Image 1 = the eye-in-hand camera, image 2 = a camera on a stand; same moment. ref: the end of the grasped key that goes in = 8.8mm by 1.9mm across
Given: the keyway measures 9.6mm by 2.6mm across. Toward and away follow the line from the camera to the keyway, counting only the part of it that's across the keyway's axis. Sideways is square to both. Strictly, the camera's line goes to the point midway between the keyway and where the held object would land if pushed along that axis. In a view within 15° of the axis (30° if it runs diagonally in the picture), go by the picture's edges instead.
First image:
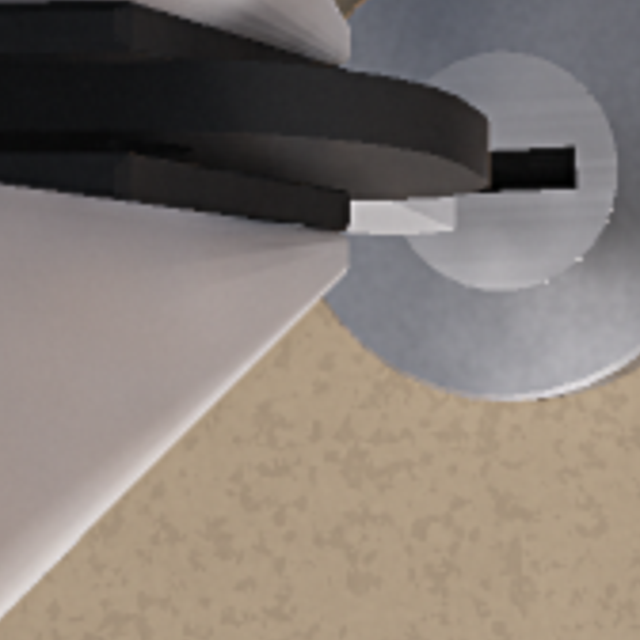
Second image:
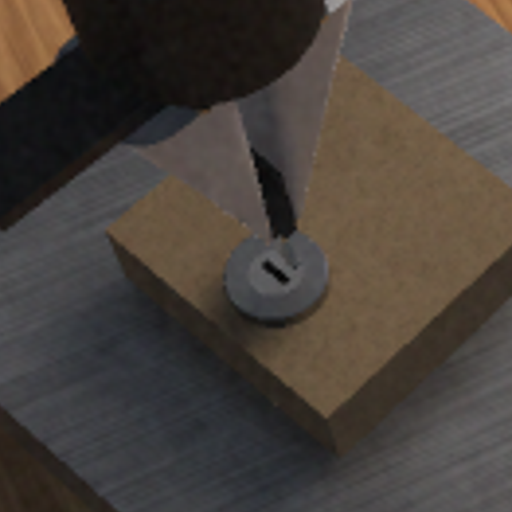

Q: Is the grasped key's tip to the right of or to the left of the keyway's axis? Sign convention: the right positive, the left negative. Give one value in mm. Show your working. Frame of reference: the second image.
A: Tip at (292, 264), keyway at (275, 272)
Gap along the axis ≈ 6.3 mm
Pushed straight in, it lands at (296, 275)
Its miss has a component of 18.5 px to the right
Scale that way ≈ 3.7 px/mm
Offset = 18.5 / 3.7 = 5.0 mm
So: 5.0
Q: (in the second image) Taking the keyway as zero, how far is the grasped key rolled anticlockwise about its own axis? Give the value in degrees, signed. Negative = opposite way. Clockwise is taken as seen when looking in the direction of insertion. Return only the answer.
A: -3
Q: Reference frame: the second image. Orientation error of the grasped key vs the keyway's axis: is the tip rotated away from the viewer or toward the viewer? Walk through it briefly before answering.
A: Tip at (292, 264)
10 mm back along its center line: (282, 244)
If it were straight, that would be at (286, 245)
The difference has a component of 1.9 px away from the viewer
At about 3.21 px/mm, that's 1.9 / 3.21 = 0.6 mm
Its tail end leans asin(0.6 / 10) = 3° that way, so its tip points toward the viewer
So: Toward
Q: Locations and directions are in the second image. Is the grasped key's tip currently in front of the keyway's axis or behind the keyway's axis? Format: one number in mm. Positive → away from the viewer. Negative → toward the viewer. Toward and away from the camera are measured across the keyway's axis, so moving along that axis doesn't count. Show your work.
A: The second image: tip at (292, 264), keyway at (275, 272)
The first image: tip at (393, 218), keyway at (501, 171)
Let g be the gap along the axis, d the offset away from the second image's camera, and s the offset to the right in the second image
s ≈ 5.0 mm
In the second image it looks 0.9 mm out along the axis: 0.52 g + 0.85 d - 0.01 s = 0.9
In the first image it looks 5.5 mm out along the axis: 0.3 g - 0.93 d + 0.21 s = 5.5
Solving: g = 6.3 mm, d = -2.7 mm
So: -2.7
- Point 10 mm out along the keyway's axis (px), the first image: (449, 158)
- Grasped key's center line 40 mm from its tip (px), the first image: (155, 117)
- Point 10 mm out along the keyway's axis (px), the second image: (269, 254)
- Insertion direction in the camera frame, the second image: [-0.02, 0.43, 0.90]
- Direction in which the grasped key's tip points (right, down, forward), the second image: [0.09, 0.45, 0.89]
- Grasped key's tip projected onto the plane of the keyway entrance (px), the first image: (428, 223)
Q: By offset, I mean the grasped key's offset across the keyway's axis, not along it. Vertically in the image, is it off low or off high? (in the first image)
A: Low
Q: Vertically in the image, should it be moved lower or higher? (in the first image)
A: Higher
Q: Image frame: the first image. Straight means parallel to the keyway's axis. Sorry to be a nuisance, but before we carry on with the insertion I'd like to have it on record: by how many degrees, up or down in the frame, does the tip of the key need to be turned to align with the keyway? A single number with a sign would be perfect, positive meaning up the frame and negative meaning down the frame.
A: +4°
